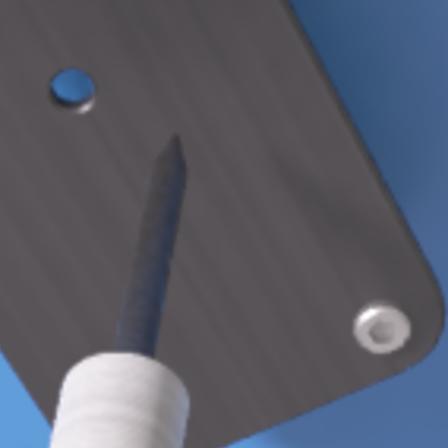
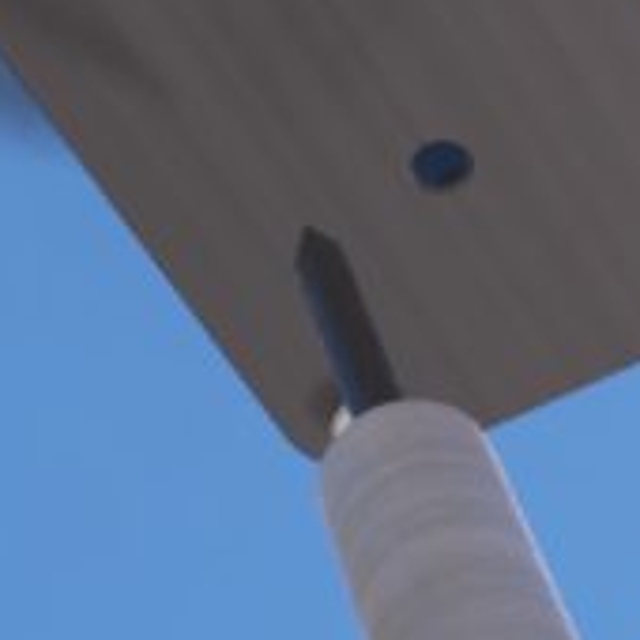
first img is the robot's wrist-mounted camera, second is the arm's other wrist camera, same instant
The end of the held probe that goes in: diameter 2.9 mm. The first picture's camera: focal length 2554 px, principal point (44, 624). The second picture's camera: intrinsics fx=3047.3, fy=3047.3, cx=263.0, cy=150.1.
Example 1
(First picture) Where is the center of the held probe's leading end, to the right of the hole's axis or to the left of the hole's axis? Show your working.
Tip at (175, 135), hole at (72, 91)
Gap along the axis ≈ 6.1 mm
Pushed straight in, it lands at (176, 98)
Its miss has a component of 103.8 px to the right
Scale that way ≈ 12.73 px/mm
Offset = 103.8 / 12.73 = 8.2 mm
Final answer: Right
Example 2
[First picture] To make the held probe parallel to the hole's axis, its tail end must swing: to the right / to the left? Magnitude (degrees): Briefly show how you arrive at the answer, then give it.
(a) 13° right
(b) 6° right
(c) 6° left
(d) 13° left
Tip at (175, 135)
30 mm back along its center line: (122, 412)
If it were straight, that would be at (175, 347)
The difference has a component of 48.8 px to the left
At about 14.61 px/mm, that's 48.8 / 14.61 = 3.3 mm
Its tail end leans asin(3.3 / 30) = 6° that way, so its tip points to the right
Final answer: b
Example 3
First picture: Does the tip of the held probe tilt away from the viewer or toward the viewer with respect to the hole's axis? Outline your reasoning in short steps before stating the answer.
Tip at (175, 135)
30 mm back along its center line: (122, 412)
If it were straight, that would be at (175, 347)
The difference has a component of 73.6 px away from the viewer
At about 12.25 px/mm, that's 73.6 / 12.25 = 6.0 mm
Its tail end leans asin(6.0 / 30) = 12° that way, so its tip points toward the viewer
Final answer: Toward
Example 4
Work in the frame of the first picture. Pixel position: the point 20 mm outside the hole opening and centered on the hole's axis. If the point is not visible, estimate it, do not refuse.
(63, 219)
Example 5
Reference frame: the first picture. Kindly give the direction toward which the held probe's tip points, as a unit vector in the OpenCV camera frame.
[0.15, -0.76, 0.63]
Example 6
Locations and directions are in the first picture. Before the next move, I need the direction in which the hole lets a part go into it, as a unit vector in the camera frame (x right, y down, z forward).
[0.04, -0.63, 0.78]
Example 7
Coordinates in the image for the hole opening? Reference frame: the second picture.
(440, 167)
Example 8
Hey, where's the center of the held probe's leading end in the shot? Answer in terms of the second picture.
(307, 228)
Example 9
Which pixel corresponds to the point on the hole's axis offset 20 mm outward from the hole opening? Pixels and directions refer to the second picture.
(473, 388)
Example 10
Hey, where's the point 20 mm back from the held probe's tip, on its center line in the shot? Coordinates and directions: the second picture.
(372, 395)
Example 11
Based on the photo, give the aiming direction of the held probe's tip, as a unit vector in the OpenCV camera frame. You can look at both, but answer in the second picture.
[-0.15, -0.40, 0.90]
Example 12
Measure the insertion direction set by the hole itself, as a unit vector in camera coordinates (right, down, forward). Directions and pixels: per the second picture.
[-0.04, -0.58, 0.81]
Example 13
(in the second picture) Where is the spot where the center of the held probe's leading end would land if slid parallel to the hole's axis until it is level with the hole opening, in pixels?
(301, 165)
